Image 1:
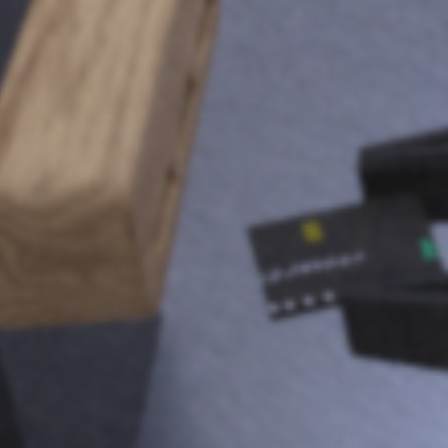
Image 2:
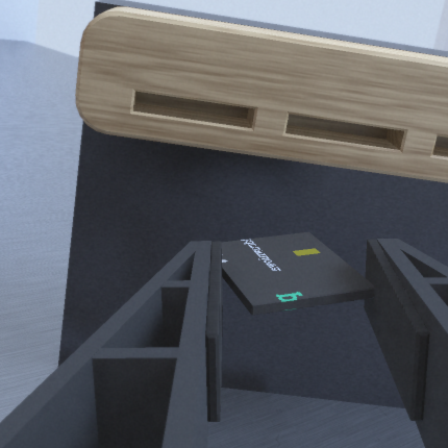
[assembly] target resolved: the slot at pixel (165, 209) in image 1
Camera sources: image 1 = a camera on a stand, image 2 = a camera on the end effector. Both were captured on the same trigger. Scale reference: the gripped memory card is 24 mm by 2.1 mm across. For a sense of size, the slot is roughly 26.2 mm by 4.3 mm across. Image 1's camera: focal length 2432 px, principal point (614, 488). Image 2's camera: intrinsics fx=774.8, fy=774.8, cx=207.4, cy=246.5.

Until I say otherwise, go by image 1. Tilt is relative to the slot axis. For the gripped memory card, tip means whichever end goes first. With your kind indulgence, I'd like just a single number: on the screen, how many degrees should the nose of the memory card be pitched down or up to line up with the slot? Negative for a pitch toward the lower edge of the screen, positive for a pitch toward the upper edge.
+8°

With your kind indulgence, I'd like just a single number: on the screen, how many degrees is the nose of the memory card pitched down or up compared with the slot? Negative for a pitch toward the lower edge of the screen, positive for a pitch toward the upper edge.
-8°

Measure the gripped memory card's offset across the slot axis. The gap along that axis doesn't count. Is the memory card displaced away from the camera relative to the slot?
Yes

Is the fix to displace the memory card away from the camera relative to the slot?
No

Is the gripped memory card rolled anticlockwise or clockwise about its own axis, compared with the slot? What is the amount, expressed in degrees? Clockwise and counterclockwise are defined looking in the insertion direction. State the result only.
10° anticlockwise

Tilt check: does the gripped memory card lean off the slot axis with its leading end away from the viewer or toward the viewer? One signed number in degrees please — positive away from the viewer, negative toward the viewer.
-11

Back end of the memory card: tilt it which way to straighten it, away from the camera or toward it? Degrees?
Toward the camera, 11°

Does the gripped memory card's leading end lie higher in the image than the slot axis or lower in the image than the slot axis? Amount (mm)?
12 mm lower

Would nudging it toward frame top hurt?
No
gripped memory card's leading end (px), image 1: (258, 273)
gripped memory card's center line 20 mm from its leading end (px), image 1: (367, 249)
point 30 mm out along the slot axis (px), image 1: (344, 195)
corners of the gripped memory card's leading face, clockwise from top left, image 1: (245, 226), (269, 313), (271, 321), (247, 235)
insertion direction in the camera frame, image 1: [-1.00, 0.08, 0.02]
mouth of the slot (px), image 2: (194, 110)
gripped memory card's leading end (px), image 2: (257, 242)
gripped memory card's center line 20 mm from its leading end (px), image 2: (291, 276)
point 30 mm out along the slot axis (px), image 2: (198, 137)
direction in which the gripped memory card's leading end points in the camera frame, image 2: [-0.27, -0.34, 0.90]
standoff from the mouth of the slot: 10 mm
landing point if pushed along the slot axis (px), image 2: (252, 227)
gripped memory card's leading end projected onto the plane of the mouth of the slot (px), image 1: (201, 277)

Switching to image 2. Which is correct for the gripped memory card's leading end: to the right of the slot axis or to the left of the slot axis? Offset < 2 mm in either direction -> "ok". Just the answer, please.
right
